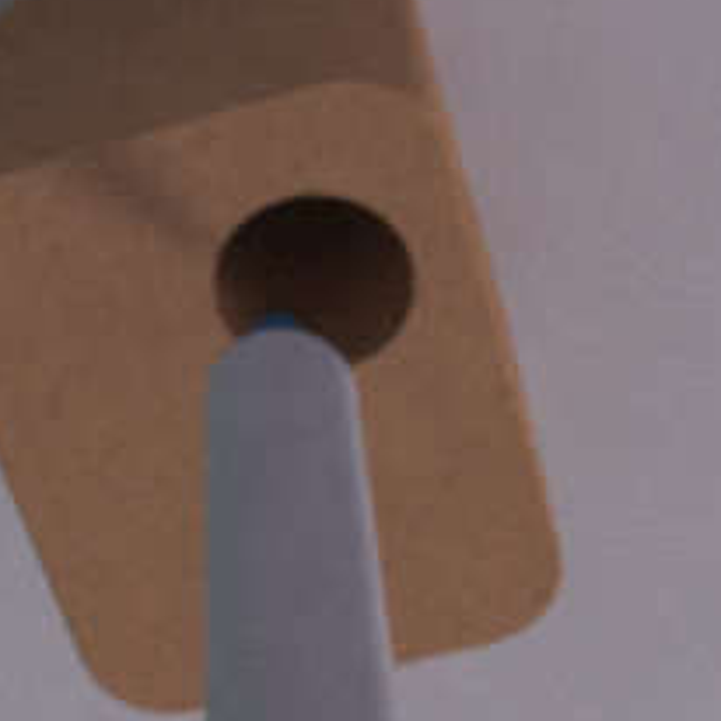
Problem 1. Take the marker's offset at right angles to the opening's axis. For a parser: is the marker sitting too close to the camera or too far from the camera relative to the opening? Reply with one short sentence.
It is too far from the camera.

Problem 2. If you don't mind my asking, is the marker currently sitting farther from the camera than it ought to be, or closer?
farther

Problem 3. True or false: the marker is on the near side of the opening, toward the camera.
False

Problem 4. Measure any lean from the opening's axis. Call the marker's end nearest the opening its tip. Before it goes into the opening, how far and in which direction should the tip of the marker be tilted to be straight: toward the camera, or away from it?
3° toward the camera

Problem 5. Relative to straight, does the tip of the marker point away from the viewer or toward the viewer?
away

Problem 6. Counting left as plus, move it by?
-3.4 mm

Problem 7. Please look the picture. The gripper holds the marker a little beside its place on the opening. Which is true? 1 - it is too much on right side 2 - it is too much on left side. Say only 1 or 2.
2

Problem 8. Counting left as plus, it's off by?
3.4 mm
